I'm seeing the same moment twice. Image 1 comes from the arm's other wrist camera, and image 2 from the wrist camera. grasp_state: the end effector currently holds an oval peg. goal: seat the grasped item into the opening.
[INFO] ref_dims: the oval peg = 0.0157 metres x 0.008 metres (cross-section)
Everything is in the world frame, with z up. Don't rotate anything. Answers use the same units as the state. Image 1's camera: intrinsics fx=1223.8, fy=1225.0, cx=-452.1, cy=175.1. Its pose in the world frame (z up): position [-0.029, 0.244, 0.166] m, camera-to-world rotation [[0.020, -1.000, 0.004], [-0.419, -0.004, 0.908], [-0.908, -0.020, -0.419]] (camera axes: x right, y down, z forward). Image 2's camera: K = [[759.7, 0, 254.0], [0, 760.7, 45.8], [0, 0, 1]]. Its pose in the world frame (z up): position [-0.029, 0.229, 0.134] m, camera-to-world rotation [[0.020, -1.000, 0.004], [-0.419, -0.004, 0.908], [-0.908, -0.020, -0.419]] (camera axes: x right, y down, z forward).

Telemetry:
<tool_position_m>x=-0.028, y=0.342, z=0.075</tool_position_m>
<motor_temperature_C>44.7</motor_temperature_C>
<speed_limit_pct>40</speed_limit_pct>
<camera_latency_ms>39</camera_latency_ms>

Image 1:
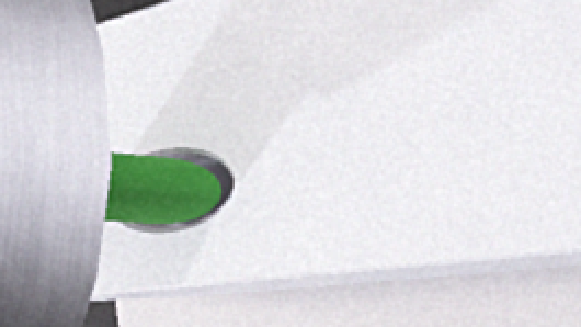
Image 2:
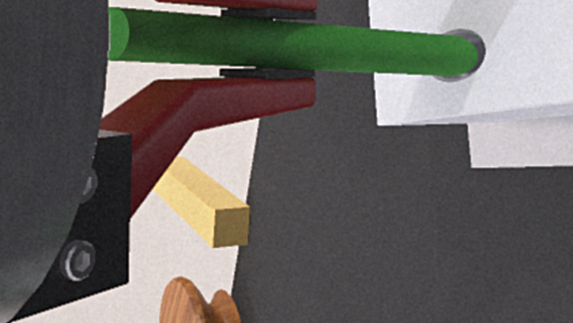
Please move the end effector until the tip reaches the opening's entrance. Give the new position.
x=-0.028, y=0.342, z=0.073
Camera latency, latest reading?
39 ms
